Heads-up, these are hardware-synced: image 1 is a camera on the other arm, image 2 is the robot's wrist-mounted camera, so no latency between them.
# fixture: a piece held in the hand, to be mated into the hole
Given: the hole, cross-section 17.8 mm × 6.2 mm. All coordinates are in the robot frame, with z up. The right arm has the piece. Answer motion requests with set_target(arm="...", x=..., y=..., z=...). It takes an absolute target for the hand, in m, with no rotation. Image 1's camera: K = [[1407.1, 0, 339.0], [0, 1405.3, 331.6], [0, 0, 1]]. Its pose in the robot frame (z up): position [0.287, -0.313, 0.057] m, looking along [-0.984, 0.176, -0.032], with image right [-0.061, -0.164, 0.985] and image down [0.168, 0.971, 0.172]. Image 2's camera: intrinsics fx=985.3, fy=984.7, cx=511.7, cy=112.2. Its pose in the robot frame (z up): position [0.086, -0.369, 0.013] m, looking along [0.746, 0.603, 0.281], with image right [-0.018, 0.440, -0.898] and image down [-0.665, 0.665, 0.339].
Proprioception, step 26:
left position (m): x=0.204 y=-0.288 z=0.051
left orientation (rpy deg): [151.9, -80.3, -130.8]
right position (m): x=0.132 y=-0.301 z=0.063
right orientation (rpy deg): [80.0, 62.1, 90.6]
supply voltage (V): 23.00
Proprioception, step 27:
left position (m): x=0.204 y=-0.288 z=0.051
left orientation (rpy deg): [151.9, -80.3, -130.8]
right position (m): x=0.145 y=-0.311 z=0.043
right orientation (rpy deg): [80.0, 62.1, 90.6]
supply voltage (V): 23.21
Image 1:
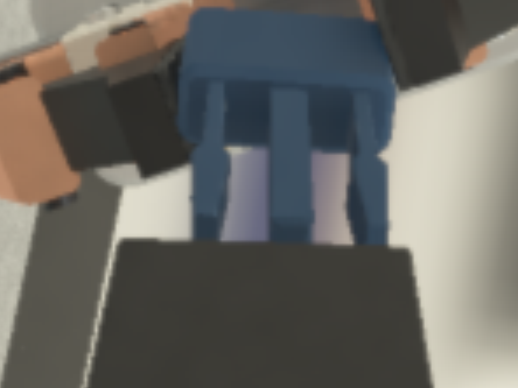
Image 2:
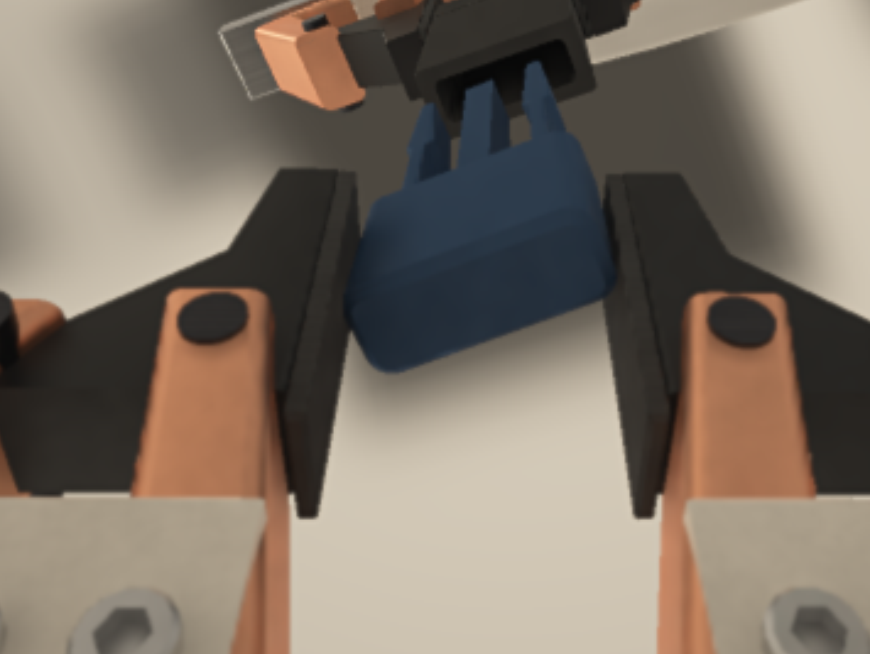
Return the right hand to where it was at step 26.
set_target(arm="right", x=0.132, y=-0.301, z=0.063)
